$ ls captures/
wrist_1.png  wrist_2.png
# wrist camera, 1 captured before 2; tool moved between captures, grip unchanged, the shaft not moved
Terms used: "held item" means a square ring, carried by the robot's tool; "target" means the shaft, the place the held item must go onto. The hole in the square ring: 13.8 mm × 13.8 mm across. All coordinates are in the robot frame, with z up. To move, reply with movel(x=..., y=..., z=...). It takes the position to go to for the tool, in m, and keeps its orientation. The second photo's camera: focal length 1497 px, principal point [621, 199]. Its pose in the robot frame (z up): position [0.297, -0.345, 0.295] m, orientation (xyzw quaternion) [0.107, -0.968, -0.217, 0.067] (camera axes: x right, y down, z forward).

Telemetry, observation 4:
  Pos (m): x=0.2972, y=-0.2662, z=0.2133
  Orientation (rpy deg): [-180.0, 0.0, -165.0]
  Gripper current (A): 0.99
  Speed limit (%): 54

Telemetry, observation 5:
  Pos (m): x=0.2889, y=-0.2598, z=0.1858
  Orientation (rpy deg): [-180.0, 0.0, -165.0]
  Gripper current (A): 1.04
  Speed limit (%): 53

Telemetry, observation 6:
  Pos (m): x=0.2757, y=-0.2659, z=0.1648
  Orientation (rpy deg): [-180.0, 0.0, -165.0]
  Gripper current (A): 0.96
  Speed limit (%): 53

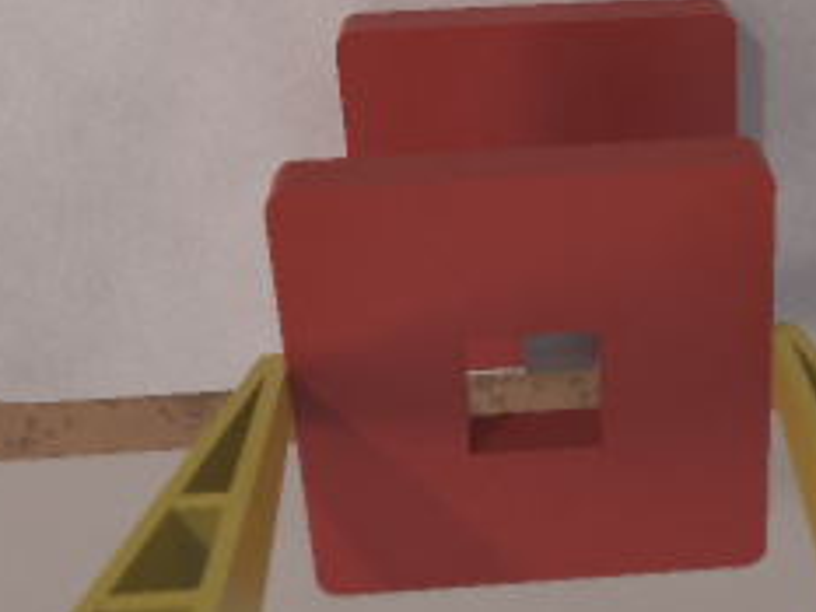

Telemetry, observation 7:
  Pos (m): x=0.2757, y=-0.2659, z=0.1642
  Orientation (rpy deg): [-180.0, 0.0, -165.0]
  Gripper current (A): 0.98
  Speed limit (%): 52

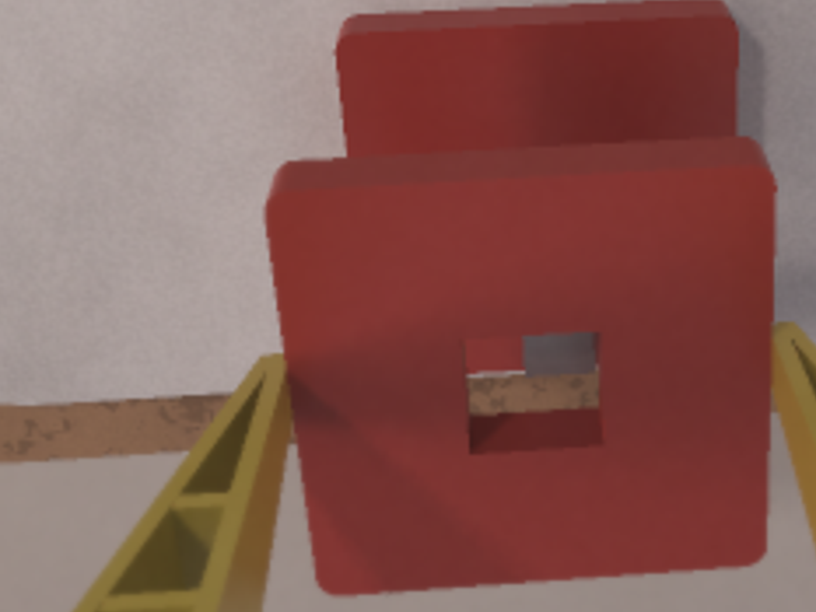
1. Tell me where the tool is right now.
x=0.2757, y=-0.2659, z=0.1642

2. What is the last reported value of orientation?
[-180.0, 0.0, -165.0]

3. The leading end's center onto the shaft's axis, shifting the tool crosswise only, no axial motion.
movel(x=0.2730, y=-0.2669, z=0.1642)
